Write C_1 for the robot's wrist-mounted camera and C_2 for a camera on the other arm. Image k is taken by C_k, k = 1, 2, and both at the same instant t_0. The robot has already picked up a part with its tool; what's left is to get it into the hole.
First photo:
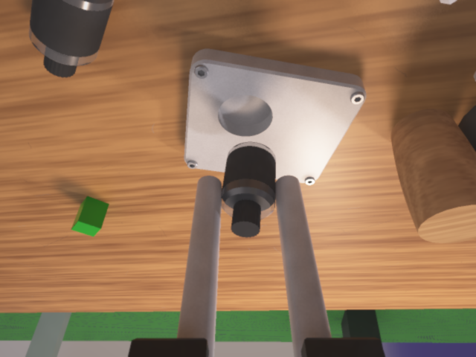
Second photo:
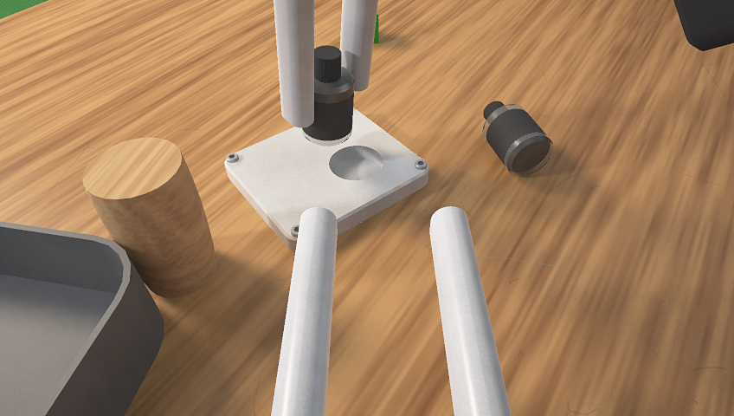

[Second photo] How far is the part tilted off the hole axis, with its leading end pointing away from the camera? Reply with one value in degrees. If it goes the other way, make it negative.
1
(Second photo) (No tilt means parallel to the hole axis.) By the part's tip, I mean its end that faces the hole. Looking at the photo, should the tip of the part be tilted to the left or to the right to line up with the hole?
To the right.
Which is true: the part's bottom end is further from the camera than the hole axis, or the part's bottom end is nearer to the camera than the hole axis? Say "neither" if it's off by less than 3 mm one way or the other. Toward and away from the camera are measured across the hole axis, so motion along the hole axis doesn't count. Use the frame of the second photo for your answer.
Further
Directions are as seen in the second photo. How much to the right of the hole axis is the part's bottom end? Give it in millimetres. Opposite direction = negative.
-14.0
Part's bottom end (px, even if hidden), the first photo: (251,157)
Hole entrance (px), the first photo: (245,117)
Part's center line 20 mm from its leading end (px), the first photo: (249,185)
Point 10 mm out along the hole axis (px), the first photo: (244,130)
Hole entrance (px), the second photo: (356,162)
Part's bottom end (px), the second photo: (327,132)
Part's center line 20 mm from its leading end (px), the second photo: (327,100)
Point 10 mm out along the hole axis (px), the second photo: (355,147)
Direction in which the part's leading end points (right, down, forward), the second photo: [-0.06, 0.69, 0.72]
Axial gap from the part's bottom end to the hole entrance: 13.4 mm
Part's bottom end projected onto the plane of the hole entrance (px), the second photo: (329,153)
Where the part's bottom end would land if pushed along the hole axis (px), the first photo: (251,139)
